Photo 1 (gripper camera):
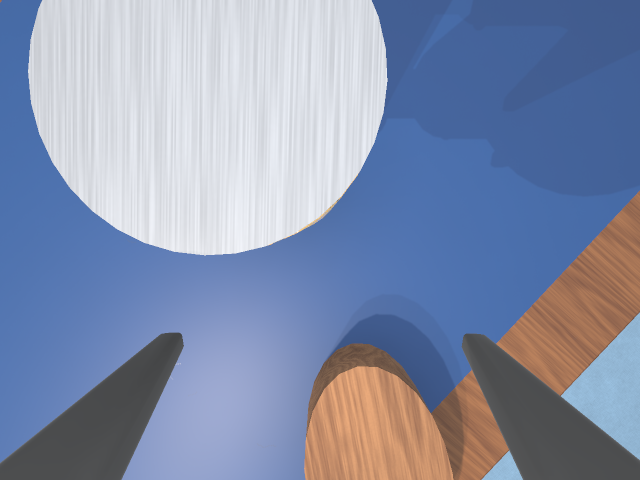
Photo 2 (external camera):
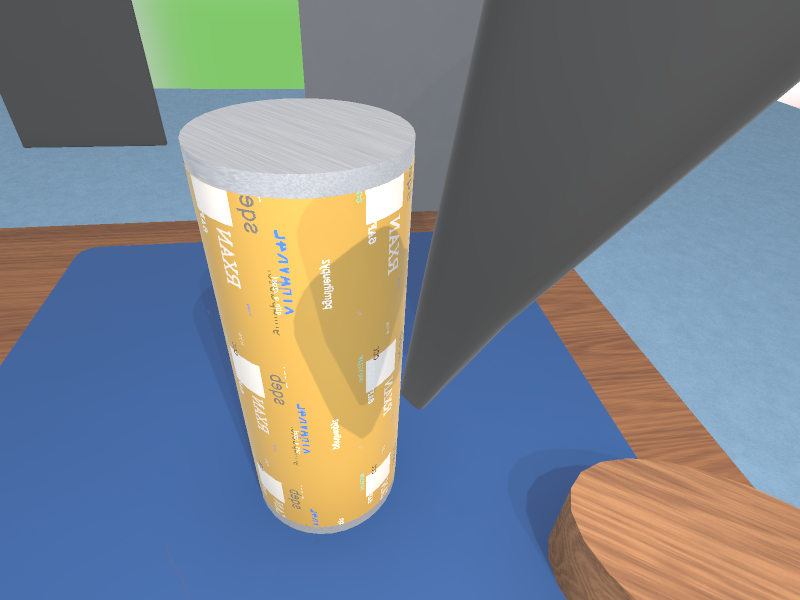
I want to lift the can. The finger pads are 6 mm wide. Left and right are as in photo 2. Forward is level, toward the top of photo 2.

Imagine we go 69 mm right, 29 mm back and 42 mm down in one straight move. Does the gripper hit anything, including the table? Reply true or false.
false
